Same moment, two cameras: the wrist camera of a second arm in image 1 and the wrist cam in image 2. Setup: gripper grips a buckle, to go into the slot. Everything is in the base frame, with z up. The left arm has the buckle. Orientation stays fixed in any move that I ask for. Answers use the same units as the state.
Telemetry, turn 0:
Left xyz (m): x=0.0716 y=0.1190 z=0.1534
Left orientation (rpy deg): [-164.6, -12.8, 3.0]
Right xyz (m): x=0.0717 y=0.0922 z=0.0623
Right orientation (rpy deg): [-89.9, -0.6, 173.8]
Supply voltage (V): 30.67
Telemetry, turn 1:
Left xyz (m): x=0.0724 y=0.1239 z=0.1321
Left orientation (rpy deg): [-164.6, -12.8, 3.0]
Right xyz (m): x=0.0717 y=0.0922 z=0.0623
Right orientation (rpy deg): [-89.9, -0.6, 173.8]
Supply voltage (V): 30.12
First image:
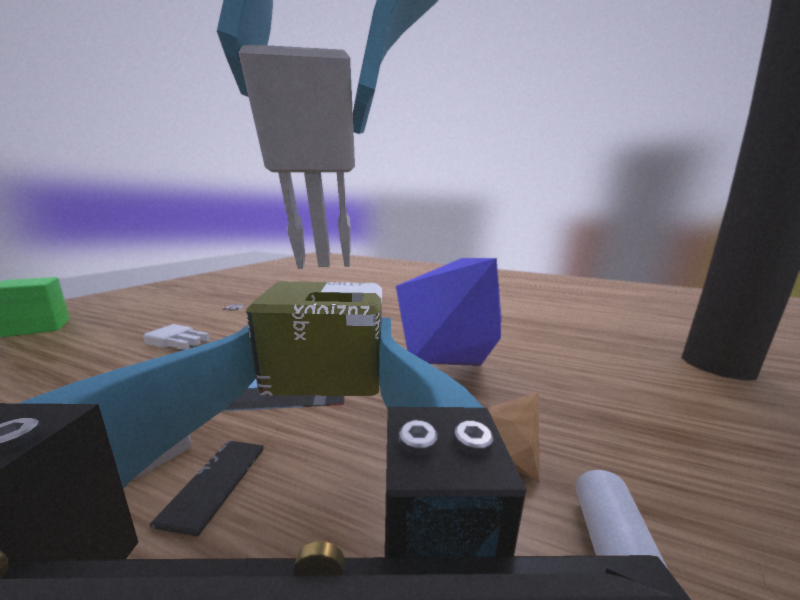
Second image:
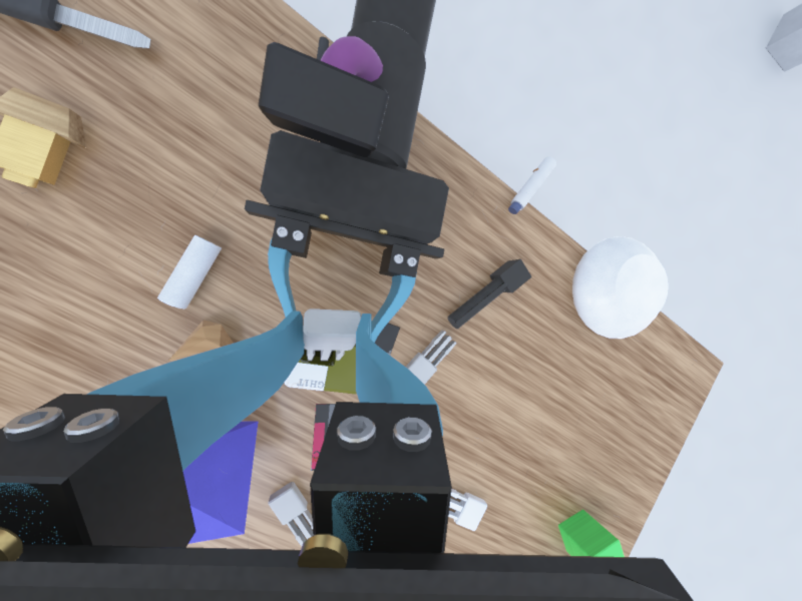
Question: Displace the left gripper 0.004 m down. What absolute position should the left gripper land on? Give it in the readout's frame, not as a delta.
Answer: x=0.0724 y=0.1239 z=0.1281
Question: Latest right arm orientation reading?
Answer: [-89.9, -0.6, 173.8]
